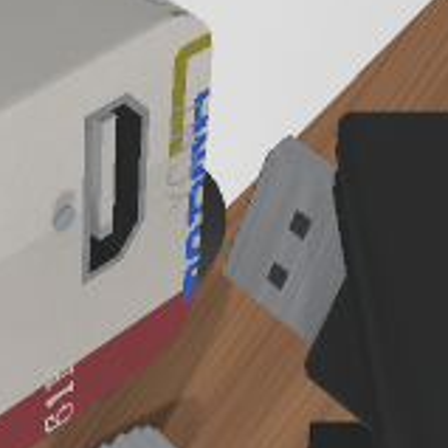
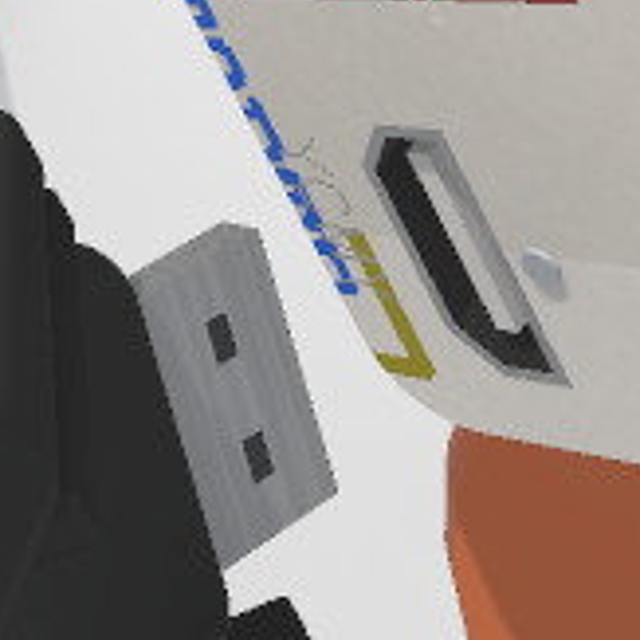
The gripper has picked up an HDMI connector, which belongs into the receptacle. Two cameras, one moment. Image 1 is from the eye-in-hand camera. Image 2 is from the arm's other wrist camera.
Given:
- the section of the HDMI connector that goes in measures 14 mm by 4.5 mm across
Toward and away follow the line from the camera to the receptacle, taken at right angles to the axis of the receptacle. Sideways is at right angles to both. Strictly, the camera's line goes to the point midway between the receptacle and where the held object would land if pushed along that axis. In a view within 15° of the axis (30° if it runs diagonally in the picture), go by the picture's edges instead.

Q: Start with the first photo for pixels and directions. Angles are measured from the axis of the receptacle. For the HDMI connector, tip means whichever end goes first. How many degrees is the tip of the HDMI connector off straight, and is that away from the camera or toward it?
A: 15°, toward the camera
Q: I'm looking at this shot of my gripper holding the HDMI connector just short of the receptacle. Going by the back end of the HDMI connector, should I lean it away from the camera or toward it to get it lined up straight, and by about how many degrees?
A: Toward the camera, 15°
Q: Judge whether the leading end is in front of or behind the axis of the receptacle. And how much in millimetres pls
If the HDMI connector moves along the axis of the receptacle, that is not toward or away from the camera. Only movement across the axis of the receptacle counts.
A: Behind, 4.2 mm
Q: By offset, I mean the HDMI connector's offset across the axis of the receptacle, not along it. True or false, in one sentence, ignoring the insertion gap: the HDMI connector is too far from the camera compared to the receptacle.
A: True, it is too far from the camera.
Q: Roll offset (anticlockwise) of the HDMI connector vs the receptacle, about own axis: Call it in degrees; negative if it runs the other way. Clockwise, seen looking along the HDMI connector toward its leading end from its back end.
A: 2
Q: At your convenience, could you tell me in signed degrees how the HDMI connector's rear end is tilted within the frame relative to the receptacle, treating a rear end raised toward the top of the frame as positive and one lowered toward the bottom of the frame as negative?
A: -4°
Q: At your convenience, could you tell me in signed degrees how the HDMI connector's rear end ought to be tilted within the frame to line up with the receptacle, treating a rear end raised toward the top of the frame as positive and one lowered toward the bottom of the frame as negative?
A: +4°
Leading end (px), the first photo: (260, 197)
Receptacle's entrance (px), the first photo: (115, 184)
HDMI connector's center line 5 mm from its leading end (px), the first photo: (314, 239)
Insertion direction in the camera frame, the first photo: [-0.69, -0.41, 0.60]
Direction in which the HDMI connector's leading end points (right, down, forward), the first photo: [-0.74, -0.55, 0.37]
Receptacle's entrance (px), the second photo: (455, 253)
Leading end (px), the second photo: (271, 350)
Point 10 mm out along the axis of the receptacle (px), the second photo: (353, 391)
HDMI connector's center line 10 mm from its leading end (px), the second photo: (125, 442)
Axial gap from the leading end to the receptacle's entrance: 8.2 mm
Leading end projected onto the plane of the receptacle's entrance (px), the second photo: (354, 243)
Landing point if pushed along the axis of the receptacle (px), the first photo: (178, 143)
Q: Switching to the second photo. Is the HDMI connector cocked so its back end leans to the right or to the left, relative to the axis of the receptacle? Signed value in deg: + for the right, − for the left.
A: -15
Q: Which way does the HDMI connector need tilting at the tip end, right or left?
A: Left
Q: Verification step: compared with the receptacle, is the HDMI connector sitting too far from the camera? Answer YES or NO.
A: YES
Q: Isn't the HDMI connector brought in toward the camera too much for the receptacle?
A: No
